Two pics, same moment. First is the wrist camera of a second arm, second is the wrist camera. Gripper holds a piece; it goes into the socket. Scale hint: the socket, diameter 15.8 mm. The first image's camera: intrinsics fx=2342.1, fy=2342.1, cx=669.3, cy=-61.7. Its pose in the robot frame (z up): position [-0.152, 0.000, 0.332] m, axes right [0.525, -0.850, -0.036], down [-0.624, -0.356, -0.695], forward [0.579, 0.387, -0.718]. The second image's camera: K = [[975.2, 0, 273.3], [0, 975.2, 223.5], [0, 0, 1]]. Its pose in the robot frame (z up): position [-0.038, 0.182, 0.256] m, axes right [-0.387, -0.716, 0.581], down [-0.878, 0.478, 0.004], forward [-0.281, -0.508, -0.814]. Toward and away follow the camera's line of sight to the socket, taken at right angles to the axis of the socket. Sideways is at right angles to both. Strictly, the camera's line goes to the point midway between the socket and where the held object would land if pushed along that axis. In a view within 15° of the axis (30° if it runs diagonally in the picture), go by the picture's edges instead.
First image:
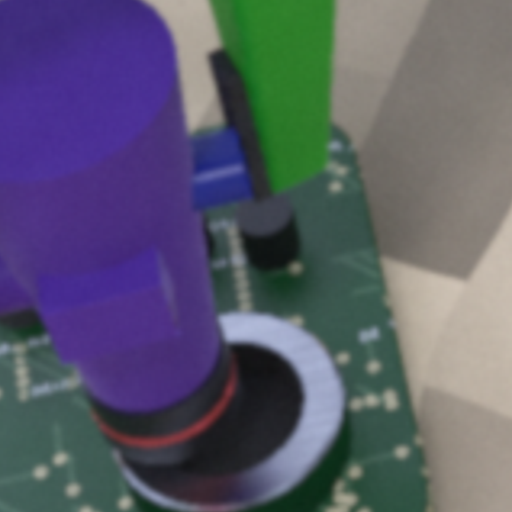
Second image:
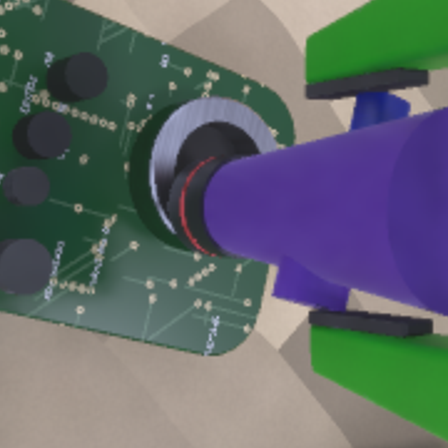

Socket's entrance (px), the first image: [226, 407]
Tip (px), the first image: [170, 404]
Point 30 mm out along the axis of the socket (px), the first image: [169, 223]
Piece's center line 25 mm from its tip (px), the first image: [113, 255]
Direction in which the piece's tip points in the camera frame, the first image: [0.05, 0.69, 0.72]
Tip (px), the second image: [209, 206]
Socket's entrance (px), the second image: [221, 174]
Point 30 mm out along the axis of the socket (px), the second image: [352, 165]
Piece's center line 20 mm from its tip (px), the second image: [291, 208]
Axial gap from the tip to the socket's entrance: 0.9 mm
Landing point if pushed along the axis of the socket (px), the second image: [206, 206]
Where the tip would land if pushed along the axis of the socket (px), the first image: [172, 409]
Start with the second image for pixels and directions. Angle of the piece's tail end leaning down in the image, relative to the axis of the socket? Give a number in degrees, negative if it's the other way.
1.2
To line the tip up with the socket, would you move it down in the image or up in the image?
Up
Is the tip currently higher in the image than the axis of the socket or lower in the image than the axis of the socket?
Lower
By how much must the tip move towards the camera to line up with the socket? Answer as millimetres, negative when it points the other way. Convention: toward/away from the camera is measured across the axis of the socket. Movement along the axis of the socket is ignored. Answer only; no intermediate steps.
-2.9
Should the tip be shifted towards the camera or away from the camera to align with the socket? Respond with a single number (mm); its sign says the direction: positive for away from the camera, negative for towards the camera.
2.9
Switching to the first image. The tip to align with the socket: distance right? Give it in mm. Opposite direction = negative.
5.0
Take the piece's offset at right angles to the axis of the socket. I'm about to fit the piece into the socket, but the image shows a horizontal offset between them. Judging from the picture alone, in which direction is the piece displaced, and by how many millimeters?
Left, 5.0 mm.
